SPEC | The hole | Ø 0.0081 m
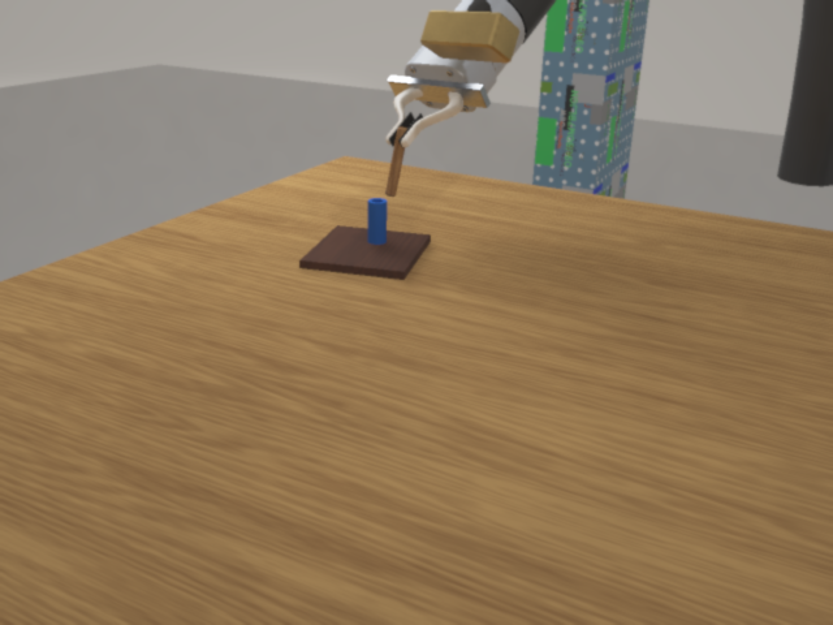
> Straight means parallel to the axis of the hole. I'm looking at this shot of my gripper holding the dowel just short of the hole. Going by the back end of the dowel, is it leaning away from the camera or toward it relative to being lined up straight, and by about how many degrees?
Away from the camera, 10°
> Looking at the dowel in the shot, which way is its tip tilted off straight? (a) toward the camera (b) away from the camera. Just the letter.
a
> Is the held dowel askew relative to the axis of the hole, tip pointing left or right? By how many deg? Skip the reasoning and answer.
left, 10°
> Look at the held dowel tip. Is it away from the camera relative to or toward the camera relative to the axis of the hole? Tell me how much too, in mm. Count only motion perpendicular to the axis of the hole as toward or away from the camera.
Unclear from this view: somewhere between 6.0 mm toward and 8.0 mm away. A closer look or another angle would help.
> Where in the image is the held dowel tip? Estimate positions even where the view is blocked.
(390, 196)
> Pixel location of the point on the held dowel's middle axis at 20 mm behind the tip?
(395, 168)
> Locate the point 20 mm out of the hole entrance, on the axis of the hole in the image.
(377, 172)
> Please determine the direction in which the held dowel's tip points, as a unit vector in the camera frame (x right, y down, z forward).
[-0.20, 0.96, 0.21]
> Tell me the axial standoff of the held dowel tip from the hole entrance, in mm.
1.8 mm
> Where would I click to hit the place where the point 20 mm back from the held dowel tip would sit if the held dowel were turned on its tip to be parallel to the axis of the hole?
(390, 168)
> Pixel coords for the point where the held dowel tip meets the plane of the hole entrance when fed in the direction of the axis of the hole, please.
(390, 198)
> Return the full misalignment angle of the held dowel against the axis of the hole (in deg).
14°
